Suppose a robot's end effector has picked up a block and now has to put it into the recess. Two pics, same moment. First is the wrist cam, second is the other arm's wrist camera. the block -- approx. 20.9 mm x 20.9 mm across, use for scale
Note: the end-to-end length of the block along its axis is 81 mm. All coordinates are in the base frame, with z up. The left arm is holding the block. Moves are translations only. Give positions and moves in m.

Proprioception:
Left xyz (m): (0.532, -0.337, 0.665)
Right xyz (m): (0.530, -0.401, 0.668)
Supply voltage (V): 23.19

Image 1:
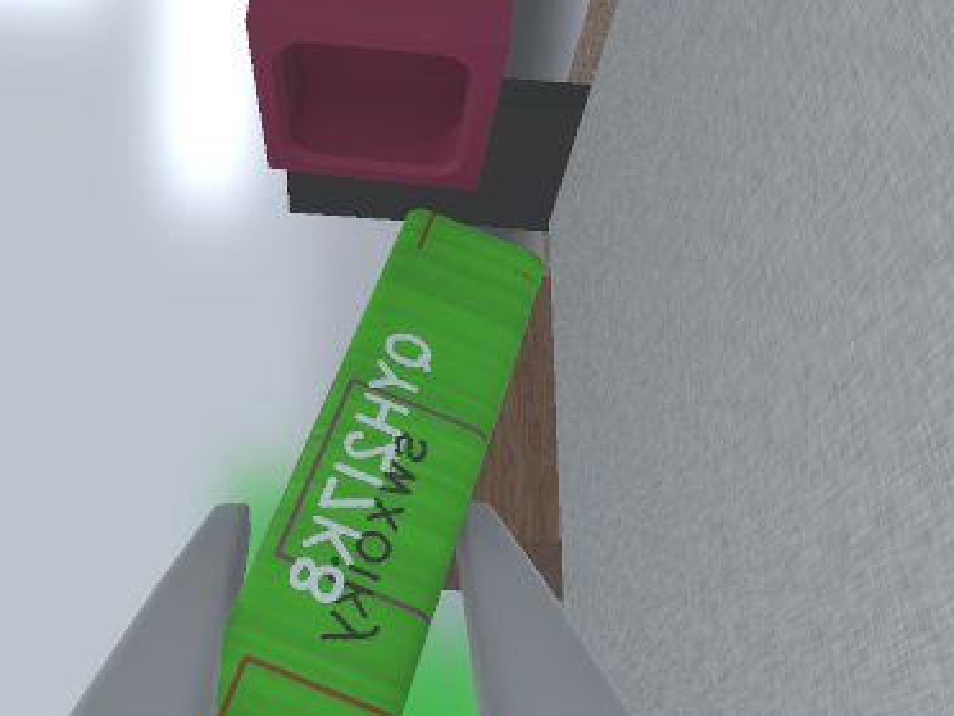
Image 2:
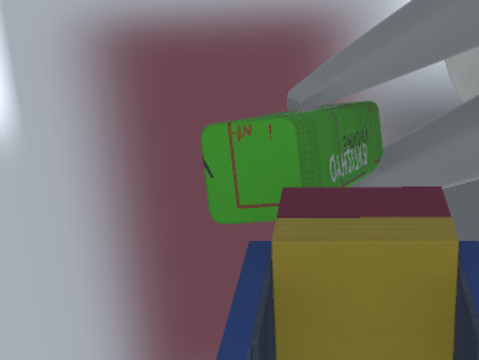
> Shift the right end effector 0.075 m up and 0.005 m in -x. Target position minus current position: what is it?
(-0.005, 0.000, 0.075)
